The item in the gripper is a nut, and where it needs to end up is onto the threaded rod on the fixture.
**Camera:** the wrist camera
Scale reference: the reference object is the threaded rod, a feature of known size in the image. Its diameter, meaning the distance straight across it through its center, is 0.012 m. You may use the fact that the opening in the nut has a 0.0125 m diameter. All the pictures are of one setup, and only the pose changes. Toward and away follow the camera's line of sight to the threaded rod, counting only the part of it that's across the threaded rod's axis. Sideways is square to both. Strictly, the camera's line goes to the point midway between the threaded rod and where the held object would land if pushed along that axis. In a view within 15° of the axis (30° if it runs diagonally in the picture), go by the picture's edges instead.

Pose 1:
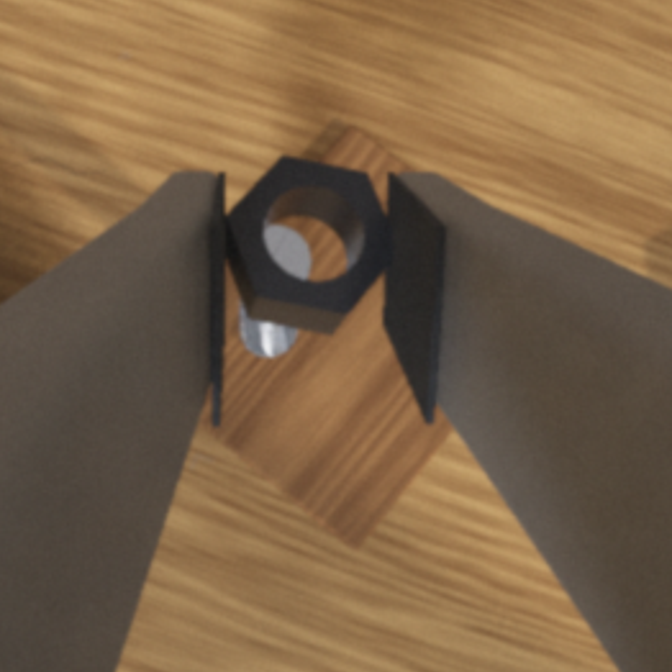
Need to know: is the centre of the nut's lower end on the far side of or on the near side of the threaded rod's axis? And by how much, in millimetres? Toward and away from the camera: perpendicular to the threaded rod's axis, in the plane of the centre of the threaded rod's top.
8.9 mm to the near side

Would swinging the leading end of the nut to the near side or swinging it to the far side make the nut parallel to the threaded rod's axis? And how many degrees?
1.0 degrees to the far side

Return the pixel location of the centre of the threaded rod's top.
(275, 257)

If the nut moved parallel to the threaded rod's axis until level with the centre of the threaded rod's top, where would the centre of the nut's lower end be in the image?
(291, 312)

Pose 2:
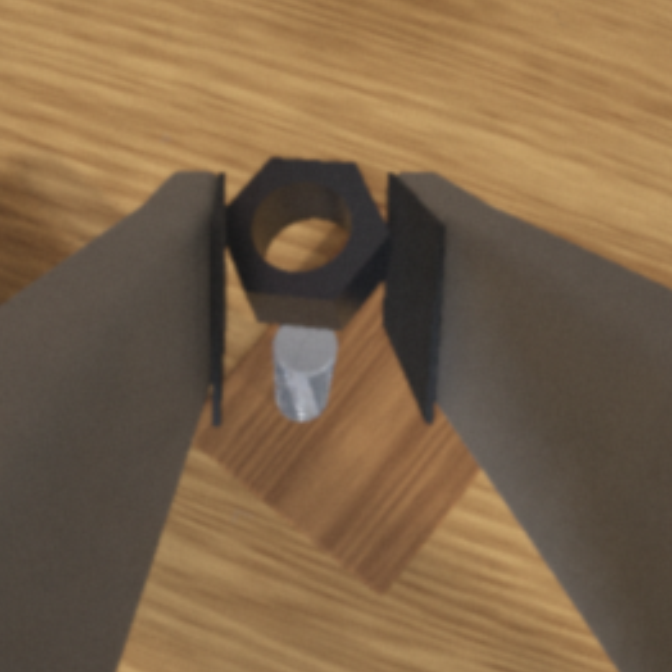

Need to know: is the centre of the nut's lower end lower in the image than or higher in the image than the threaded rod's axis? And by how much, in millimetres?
1.6 mm lower

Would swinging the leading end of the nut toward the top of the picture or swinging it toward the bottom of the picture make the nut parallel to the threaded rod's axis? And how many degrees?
6.0 degrees up

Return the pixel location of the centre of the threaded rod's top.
(305, 344)

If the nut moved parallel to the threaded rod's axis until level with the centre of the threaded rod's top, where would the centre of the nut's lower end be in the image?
(305, 352)

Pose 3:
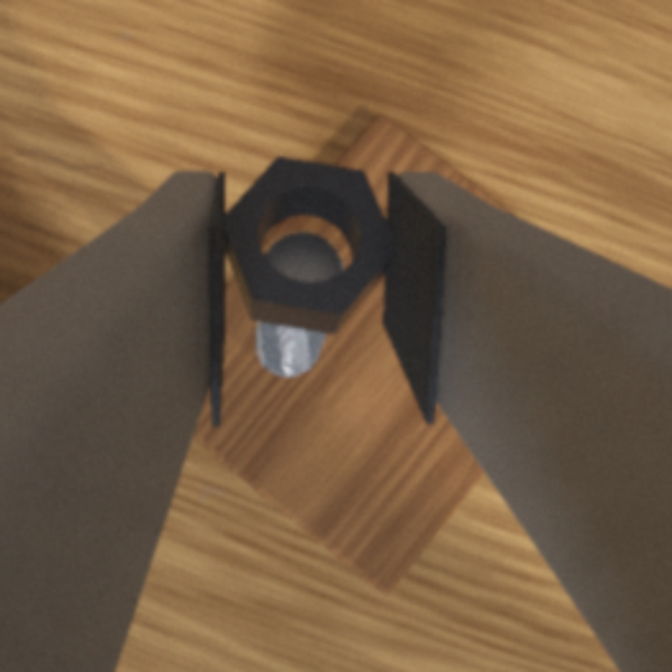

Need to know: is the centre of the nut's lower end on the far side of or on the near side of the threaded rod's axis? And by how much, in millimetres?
0.0 mm

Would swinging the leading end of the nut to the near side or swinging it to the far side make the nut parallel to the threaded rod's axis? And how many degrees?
0.0 degrees

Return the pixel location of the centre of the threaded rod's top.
(302, 269)

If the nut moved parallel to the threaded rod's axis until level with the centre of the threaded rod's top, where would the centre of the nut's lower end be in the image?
(302, 269)

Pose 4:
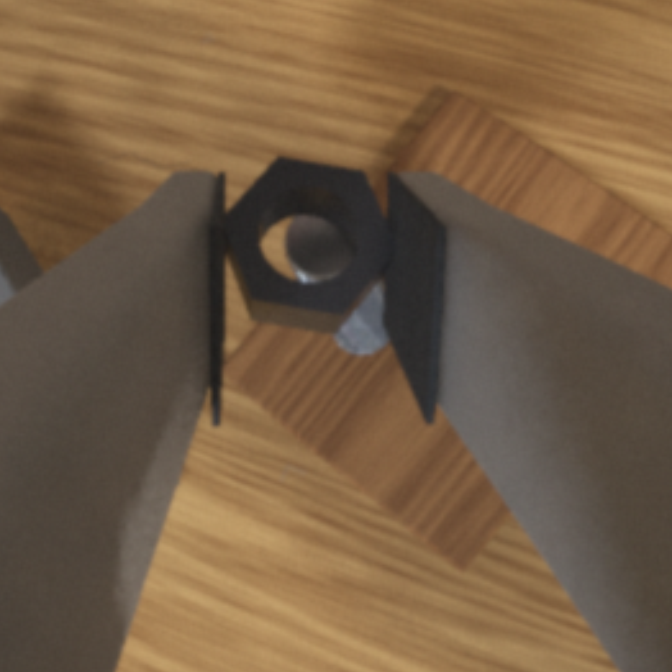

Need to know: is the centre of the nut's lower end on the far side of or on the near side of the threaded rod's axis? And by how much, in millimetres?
3.9 mm to the near side

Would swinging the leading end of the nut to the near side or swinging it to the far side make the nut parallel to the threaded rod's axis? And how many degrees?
6.9 degrees to the near side

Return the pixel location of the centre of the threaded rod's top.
(323, 238)

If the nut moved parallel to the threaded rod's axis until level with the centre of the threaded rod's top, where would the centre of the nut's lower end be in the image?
(312, 273)

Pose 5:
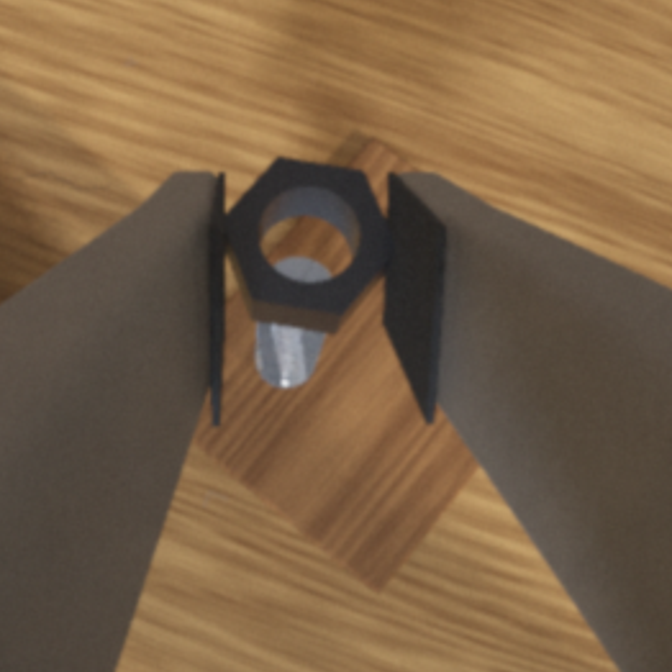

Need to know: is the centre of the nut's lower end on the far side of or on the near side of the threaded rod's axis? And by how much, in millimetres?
0.1 mm to the far side

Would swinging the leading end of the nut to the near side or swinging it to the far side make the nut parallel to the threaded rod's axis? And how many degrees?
0.0 degrees

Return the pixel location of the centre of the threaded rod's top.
(298, 292)

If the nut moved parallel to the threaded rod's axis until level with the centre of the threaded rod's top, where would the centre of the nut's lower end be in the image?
(298, 292)

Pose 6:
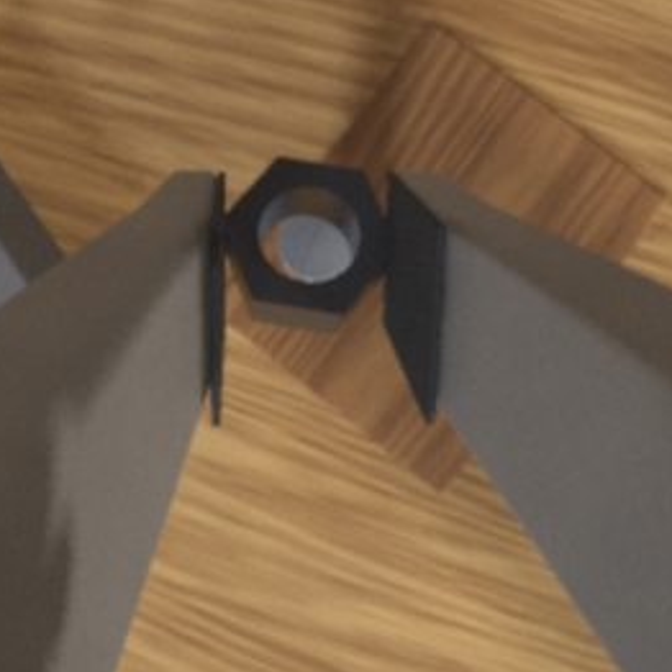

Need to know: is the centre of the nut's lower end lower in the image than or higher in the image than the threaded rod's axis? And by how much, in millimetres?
3.5 mm lower

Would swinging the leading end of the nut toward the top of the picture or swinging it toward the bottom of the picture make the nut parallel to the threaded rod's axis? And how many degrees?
14.3 degrees up

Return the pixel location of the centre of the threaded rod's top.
(315, 242)

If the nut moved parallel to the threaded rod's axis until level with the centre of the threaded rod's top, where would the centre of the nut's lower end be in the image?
(317, 266)

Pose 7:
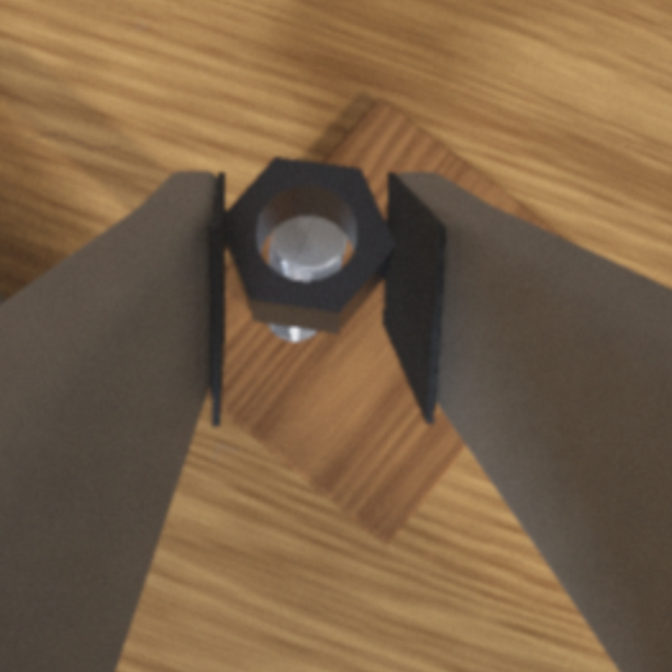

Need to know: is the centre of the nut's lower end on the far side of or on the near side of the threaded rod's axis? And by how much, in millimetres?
9.3 mm to the near side

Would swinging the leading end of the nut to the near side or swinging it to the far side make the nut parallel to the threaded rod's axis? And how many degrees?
0.1 degrees to the far side

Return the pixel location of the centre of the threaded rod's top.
(309, 232)

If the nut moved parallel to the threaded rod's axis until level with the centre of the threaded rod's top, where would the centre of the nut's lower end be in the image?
(301, 291)

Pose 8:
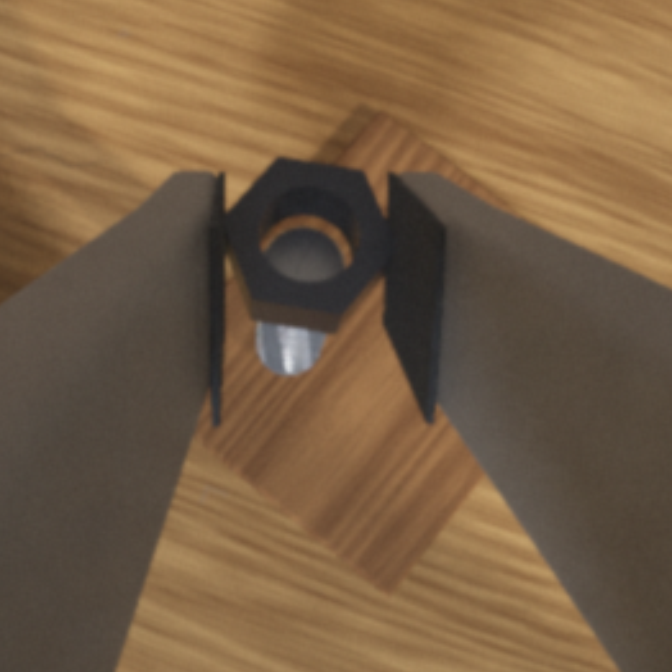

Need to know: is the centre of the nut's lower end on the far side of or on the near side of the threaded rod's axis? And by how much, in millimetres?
0.1 mm to the near side

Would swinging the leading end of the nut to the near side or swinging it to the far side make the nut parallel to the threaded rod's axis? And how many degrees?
0.1 degrees to the near side

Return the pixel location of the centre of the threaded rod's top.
(303, 264)

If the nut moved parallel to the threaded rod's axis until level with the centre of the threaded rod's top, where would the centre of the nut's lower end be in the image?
(303, 265)
